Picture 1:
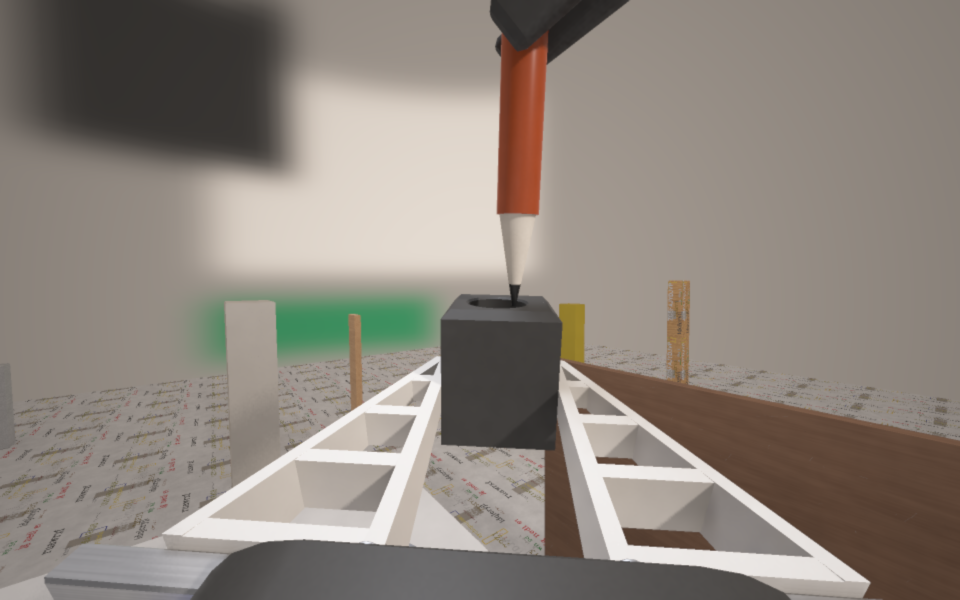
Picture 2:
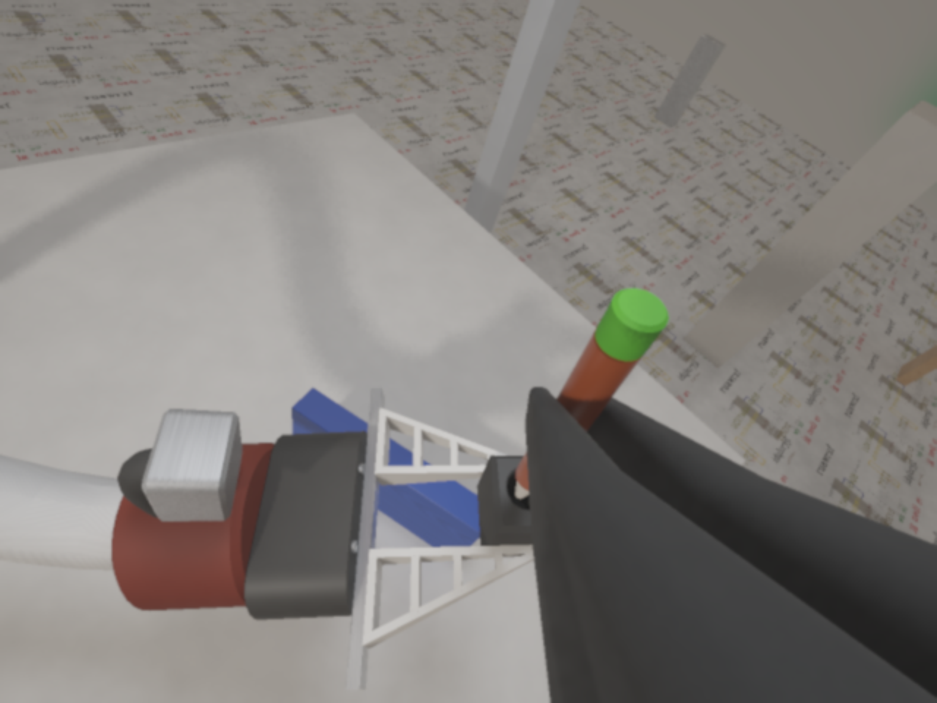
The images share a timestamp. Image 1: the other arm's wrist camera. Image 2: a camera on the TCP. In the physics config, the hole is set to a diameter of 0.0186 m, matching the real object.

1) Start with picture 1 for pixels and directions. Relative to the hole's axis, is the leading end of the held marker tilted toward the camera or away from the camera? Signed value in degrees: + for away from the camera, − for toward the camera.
0
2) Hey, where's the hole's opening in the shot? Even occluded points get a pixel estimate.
(497, 302)
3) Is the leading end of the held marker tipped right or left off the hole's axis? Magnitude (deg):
0°
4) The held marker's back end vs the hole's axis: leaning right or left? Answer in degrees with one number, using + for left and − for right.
0
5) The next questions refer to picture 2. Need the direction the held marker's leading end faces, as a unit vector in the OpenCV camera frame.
[-0.12, 0.58, 0.81]
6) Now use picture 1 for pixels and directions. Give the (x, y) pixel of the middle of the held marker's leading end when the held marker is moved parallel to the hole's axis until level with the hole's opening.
(513, 306)
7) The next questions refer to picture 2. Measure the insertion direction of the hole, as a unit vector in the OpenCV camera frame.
[-0.12, 0.59, 0.80]
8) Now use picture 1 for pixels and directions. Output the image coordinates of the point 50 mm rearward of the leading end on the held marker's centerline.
(521, 127)
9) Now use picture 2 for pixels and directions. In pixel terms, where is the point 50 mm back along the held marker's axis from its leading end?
(548, 450)
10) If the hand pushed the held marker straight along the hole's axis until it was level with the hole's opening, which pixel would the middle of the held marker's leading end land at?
(516, 499)
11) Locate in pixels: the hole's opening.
(528, 487)
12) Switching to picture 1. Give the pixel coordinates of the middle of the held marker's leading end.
(513, 305)
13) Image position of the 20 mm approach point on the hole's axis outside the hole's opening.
(498, 238)
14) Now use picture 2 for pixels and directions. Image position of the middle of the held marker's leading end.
(516, 499)
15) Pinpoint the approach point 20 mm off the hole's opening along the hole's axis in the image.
(540, 469)
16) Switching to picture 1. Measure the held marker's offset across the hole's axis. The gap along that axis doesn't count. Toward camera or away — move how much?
6 mm away from the camera.
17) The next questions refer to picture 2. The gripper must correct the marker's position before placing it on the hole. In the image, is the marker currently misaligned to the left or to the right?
To the left
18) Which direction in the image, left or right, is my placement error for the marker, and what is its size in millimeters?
Left, 6 mm
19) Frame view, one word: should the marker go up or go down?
up
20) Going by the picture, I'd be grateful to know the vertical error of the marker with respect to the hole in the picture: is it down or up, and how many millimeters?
Down, 5 mm
